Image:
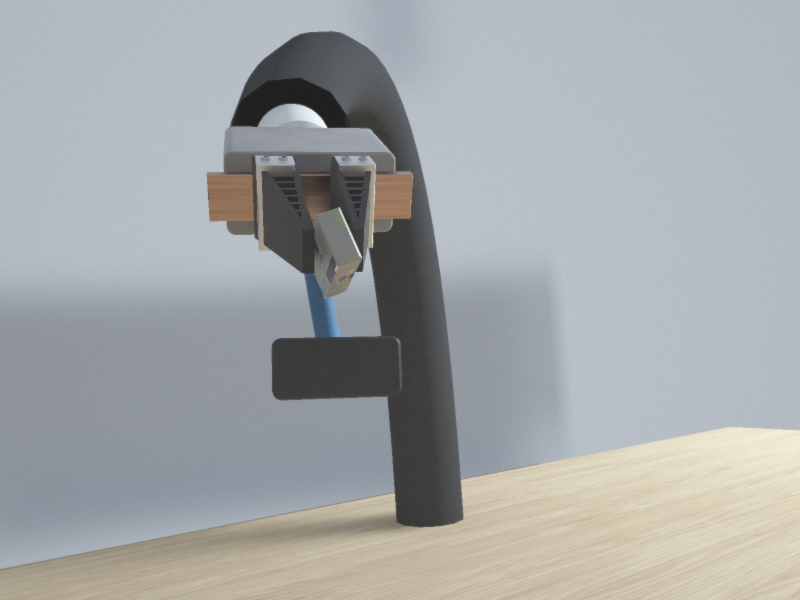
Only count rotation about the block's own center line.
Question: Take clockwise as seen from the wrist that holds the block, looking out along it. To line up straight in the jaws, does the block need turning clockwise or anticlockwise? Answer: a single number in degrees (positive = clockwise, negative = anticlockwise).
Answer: -18.9
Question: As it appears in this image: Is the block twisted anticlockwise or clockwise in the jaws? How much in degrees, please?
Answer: anticlockwise, 18.9°
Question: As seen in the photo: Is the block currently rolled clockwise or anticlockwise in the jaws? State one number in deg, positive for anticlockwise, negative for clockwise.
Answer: 18.9
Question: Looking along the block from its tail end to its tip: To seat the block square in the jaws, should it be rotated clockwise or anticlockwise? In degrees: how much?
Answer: anticlockwise, 18.9°
